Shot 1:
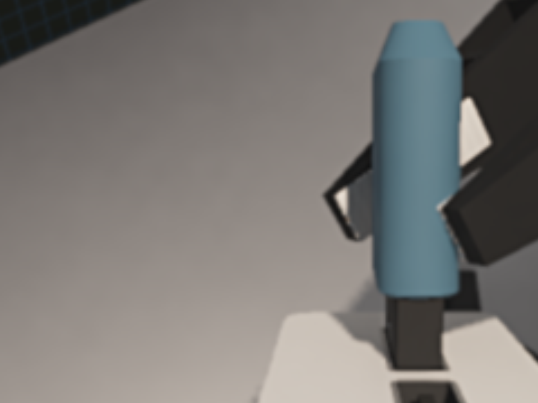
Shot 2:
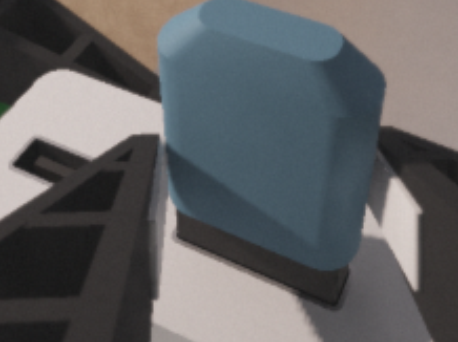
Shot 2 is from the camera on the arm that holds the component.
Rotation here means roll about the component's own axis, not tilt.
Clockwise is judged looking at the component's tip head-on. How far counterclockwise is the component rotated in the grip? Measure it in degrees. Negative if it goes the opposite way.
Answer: +29
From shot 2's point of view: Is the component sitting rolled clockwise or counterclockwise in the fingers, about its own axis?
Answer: Clockwise
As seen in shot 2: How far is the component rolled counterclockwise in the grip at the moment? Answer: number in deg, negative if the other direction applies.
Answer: -29
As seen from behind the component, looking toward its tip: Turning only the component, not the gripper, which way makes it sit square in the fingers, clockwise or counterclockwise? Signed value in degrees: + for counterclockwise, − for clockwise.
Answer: +29
